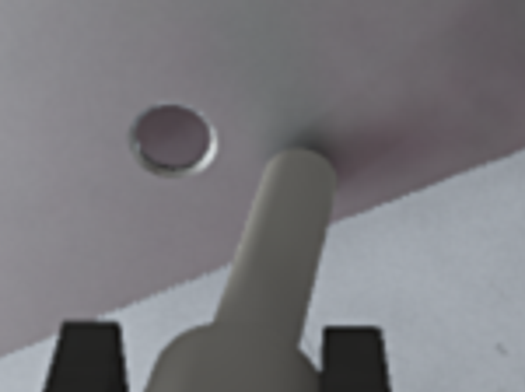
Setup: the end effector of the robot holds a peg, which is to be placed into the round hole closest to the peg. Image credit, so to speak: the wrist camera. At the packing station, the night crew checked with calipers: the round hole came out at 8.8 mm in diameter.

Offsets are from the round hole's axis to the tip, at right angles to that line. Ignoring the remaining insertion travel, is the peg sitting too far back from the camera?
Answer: Yes.

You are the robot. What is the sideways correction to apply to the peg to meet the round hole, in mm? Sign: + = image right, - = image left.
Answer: -15 mm

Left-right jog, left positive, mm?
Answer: 15 mm

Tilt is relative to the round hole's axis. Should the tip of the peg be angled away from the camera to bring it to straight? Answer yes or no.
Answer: no

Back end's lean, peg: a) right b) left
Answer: b

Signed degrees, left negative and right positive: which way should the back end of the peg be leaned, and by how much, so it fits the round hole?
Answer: +8°
